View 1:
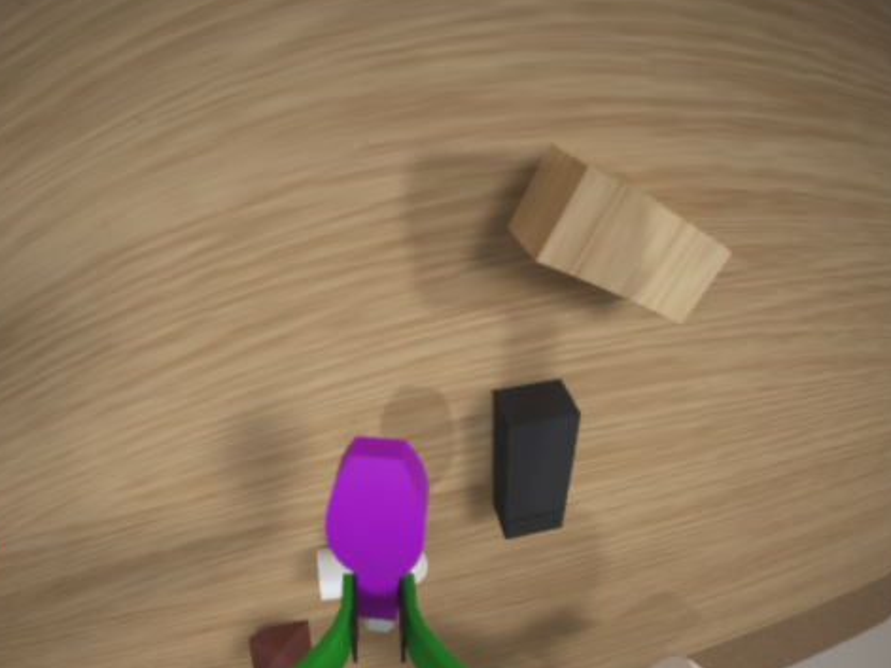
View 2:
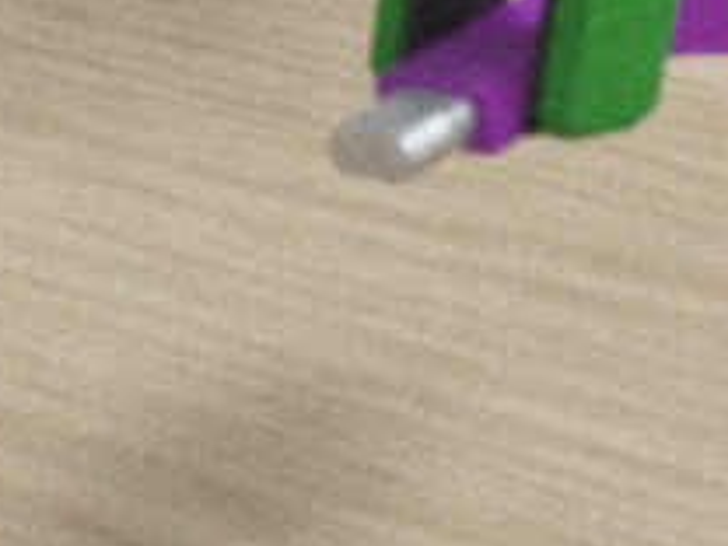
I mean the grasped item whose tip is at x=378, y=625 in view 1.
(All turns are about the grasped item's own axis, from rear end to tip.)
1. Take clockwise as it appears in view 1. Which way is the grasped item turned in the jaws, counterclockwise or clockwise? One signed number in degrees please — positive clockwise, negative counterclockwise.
8
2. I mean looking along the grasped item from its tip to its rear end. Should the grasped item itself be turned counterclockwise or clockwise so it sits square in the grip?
clockwise
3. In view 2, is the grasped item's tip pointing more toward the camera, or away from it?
toward
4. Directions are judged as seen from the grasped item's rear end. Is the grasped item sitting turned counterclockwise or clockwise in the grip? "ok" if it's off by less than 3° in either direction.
clockwise
